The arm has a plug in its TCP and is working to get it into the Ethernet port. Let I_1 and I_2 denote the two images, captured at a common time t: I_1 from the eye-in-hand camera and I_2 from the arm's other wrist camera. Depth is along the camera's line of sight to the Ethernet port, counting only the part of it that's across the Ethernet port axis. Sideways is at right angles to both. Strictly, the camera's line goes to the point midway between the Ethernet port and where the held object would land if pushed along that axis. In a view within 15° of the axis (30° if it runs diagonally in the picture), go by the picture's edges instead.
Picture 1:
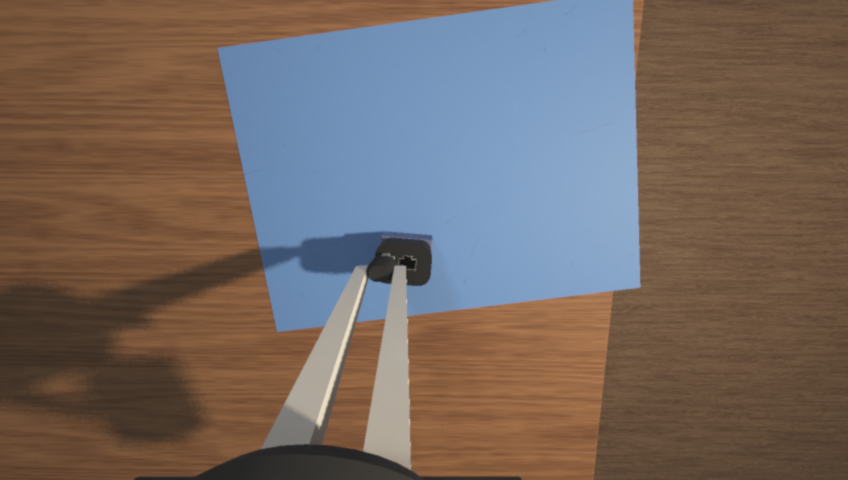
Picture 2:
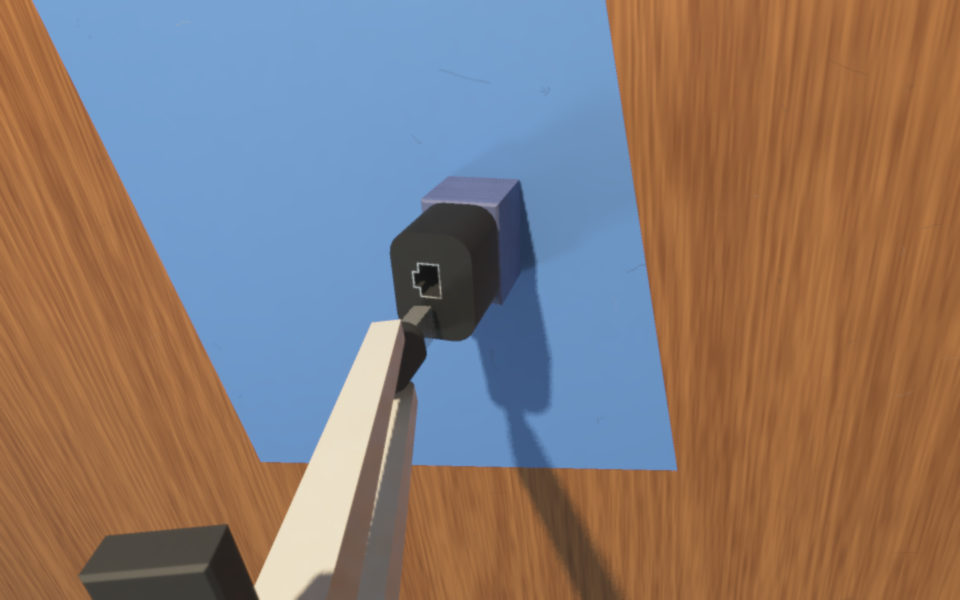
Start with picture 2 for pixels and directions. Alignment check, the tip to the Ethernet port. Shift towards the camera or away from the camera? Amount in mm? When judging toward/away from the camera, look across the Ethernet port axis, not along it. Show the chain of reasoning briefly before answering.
Picture 2: tip at (425, 320), Ethernet port at (429, 280)
Picture 1: tip at (386, 260), Ethernet port at (407, 264)
Let g be the gap along the axis, d the offset away from picture 2's camera, and s the offset to the right in picture 2
s ≈ 7.6 mm
In picture 2 it looks 11.4 mm out along the axis: 0.57 g + 0.82 d - 0.03 s = 11.4
In picture 1 it looks -14.6 mm across the axis (right is positive): -0.87 d - 0.5 s = -14.6
Solving: g = 2.5 mm, d = 12.4 mm
=> 12.4 mm towards
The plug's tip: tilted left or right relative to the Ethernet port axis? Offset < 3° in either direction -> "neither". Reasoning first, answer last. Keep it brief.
Tip at (425, 320)
10 mm back along its center line: (414, 334)
If it were straight, that would be at (414, 334)
The difference has a component of 0.0 px left
At about 2.97 px/mm, that's 0.0 / 2.97 = 0.0 mm
Its back end leans asin(0.0 / 10) = 0° that way
=> neither
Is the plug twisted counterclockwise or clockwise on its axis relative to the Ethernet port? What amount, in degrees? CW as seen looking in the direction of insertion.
5° counterclockwise
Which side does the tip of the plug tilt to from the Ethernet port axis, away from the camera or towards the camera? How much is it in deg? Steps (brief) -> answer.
Tip at (425, 320)
10 mm back along its center line: (414, 334)
If it were straight, that would be at (414, 334)
The difference has a component of 0.0 px away from the camera
At about 2.3 px/mm, that's 0.0 / 2.3 = 0.0 mm
Its back end leans asin(0.0 / 10) = 0° that way
=> 0°
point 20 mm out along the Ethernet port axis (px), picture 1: (405, 271)
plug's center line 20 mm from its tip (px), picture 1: (383, 267)
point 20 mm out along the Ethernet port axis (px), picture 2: (405, 308)
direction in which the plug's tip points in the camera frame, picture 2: [0.30, -0.46, 0.83]
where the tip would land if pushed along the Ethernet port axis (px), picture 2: (427, 317)
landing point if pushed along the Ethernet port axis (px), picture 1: (387, 259)
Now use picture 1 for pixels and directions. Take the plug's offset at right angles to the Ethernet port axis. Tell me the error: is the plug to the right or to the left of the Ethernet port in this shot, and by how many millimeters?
To the left, 14.3 millimeters
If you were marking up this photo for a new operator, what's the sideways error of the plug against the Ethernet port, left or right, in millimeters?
Left, 14.3 mm
